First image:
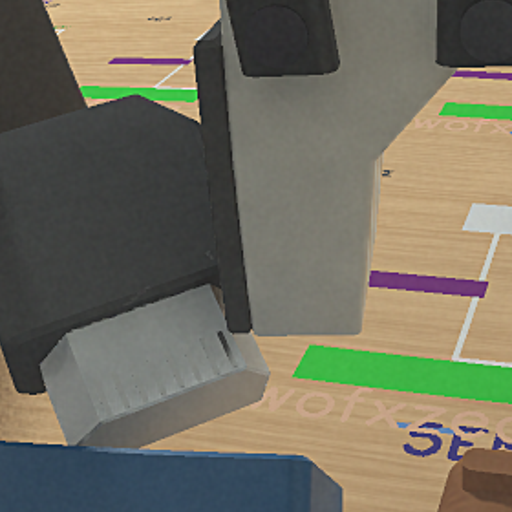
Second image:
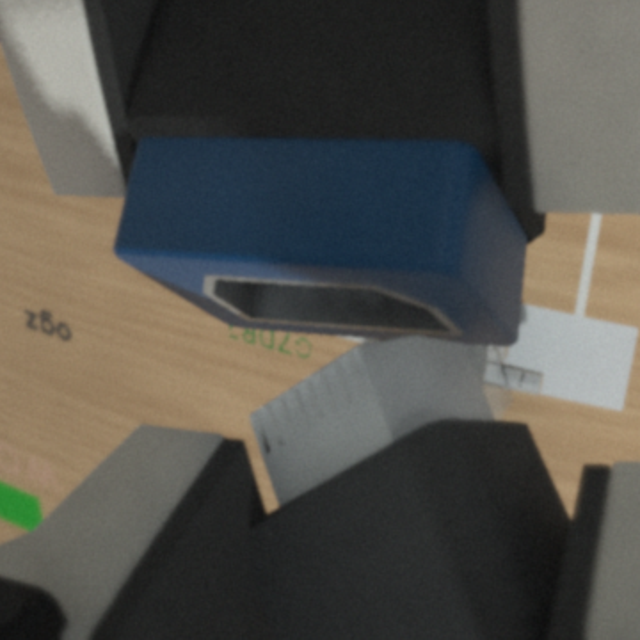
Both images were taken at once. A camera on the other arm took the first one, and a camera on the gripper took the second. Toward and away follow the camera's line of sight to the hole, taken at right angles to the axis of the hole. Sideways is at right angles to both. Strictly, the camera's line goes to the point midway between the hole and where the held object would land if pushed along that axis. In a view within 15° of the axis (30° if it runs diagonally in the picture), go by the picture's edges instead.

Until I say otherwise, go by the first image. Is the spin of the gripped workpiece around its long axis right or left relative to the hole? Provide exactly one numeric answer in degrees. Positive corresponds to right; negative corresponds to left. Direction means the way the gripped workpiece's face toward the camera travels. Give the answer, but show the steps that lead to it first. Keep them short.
Across its tip, its midline runs from (74, 455) to (270, 379)
Matched to the hole, that would run from (81, 462) to (269, 369)
So it's rolled about 19° right
So: 19

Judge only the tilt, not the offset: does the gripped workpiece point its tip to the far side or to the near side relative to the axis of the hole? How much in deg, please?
near side, 9°

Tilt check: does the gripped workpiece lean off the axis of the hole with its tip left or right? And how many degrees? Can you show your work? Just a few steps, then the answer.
Tip at (173, 417)
30 mm back along its center line: (65, 149)
If it were straight, that would be at (201, 113)
The difference has a component of 132.3 px left
At about 9.86 px/mm, that's 132.3 / 9.86 = 13.4 mm
Its back end leans asin(13.4 / 30) = 27° that way, so its tip points right
So: right, 27°

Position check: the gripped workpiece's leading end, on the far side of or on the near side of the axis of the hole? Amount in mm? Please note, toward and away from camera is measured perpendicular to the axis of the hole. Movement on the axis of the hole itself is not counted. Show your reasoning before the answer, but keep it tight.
The first image: tip at (173, 417), hole at (150, 466)
The second image: tip at (344, 385), hole at (320, 305)
Let g be the gap along the axis, d the offset away from the first image's camera, and s the offset to the right in the first image
s ≈ 1.8 mm
In the first image it looks 4.6 mm out along the axis: 0.99 g - 0.11 d = 4.6
In the second image it looks 3.0 mm across the axis (right is positive): 0.67 d - 0.74 s = 3.0
Solving: g = 5.4 mm, d = 6.5 mm
So: far side, 6.5 mm

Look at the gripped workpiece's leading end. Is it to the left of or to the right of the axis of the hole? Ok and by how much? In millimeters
right, 1.8 mm

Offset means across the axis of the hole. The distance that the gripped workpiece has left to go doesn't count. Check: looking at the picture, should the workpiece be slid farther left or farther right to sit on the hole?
Farther left
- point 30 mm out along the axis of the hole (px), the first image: (180, 132)
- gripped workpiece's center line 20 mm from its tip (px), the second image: (429, 600)
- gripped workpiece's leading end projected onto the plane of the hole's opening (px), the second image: (351, 326)
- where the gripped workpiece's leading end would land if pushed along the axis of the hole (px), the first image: (170, 475)
